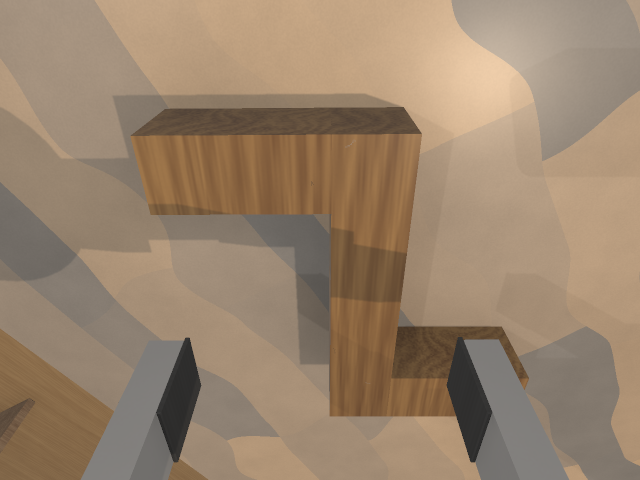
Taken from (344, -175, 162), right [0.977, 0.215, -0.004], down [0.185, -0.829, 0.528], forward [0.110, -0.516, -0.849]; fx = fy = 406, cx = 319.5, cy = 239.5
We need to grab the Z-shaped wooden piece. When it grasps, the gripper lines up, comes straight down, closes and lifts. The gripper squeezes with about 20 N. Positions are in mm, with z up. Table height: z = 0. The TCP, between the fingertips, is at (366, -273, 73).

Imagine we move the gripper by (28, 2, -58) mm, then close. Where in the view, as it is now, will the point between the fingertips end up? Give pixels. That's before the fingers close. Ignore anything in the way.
(386, 266)

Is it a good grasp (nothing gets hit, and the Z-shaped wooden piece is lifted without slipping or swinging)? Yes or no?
Yes

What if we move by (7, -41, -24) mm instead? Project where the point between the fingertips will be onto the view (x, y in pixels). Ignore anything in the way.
(317, 386)
